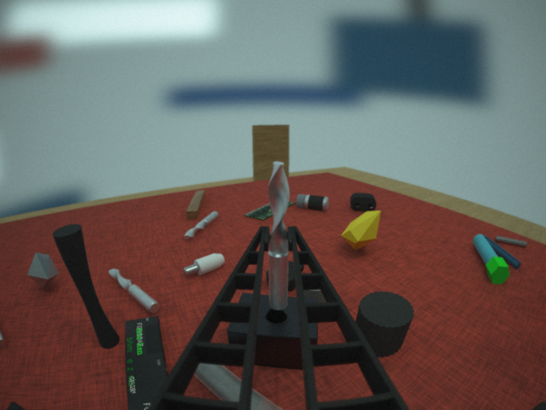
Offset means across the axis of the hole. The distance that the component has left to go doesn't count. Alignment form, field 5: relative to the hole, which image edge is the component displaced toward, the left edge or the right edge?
Right edge

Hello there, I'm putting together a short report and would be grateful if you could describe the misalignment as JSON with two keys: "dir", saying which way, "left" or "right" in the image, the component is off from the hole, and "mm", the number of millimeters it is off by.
{"dir": "right", "mm": 1.2}

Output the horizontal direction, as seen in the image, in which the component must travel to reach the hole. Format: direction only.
left

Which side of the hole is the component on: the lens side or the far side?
the far side

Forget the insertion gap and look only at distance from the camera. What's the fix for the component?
Move it toward the camera.
